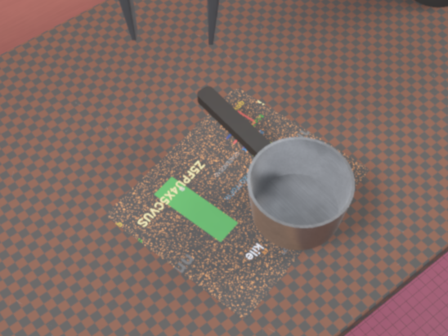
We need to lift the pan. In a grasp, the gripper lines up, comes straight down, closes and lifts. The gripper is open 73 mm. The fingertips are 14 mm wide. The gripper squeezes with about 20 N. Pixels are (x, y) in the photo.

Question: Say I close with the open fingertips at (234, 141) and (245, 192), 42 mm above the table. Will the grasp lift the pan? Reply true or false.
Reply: false
